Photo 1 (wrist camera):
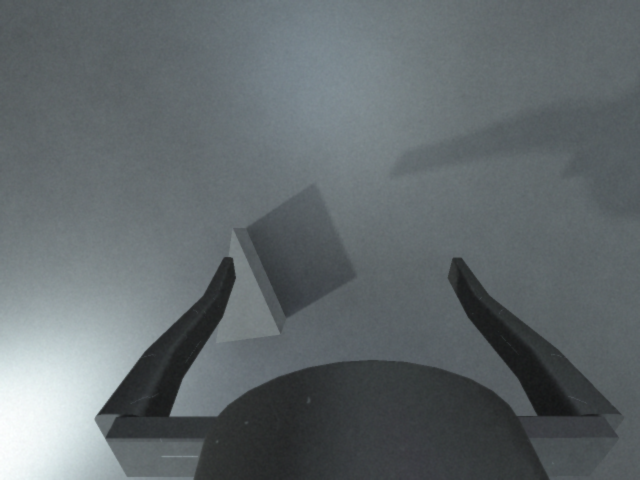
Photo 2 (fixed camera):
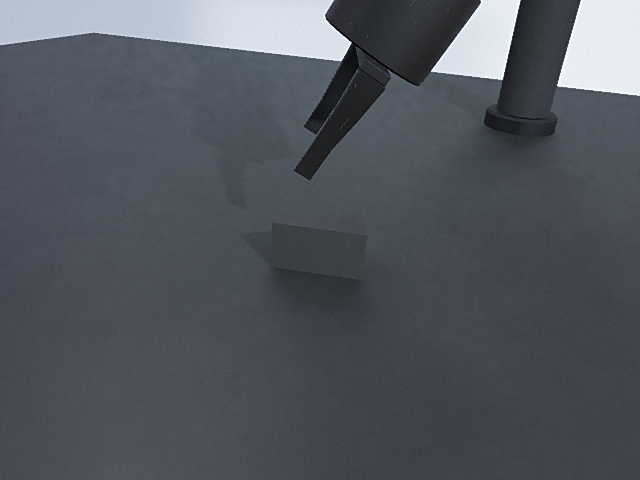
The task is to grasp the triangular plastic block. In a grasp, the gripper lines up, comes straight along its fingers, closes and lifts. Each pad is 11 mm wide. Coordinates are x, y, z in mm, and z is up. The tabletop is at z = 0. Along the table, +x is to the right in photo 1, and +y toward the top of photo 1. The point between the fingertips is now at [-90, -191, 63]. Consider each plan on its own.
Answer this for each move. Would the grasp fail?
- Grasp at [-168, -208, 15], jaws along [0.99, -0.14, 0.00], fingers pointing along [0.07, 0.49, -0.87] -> Yes.
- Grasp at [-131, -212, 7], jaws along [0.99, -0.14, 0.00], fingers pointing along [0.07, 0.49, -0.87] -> No.
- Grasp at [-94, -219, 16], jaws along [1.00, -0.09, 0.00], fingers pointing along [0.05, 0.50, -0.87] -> Yes.
